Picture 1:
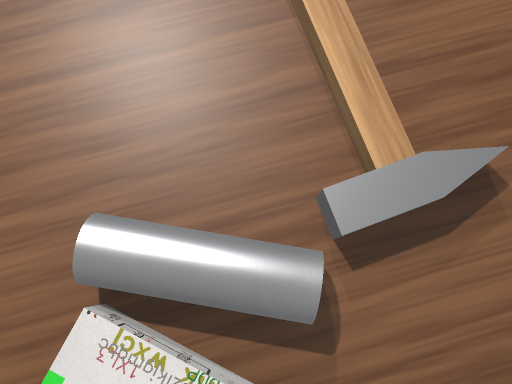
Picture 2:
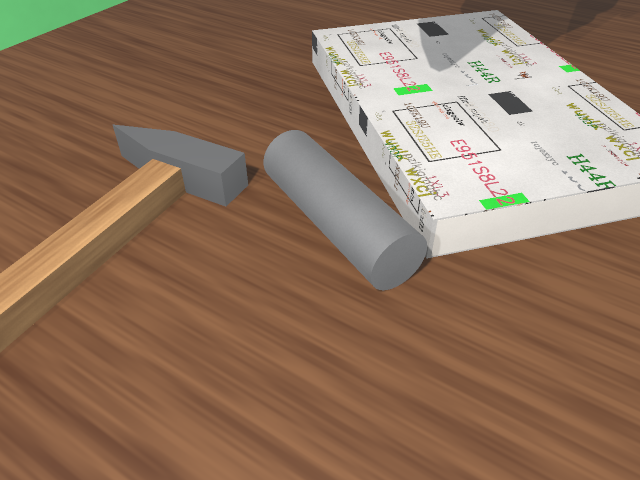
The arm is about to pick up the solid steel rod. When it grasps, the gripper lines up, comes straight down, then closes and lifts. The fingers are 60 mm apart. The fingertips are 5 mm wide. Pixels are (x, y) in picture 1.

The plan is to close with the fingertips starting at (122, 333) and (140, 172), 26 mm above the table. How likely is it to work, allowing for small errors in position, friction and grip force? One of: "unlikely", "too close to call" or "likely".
unlikely
